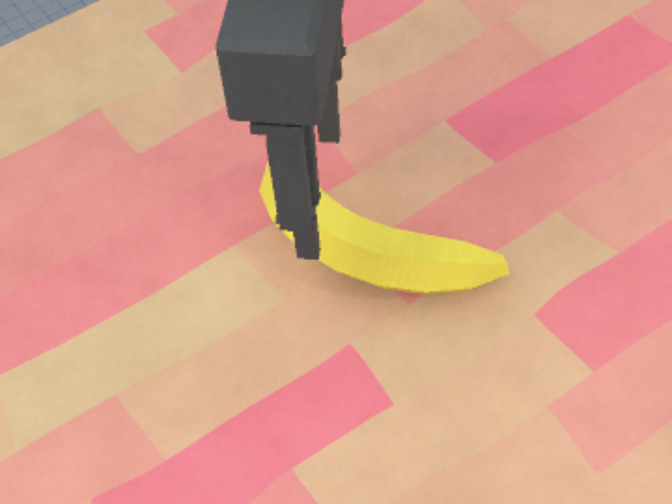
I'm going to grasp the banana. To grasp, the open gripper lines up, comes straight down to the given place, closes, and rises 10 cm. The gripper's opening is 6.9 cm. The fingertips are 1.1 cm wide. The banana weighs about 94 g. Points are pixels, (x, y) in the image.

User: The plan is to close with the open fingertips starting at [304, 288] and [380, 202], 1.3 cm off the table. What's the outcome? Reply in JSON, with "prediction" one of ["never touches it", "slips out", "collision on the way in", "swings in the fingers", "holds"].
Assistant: {"prediction": "holds"}
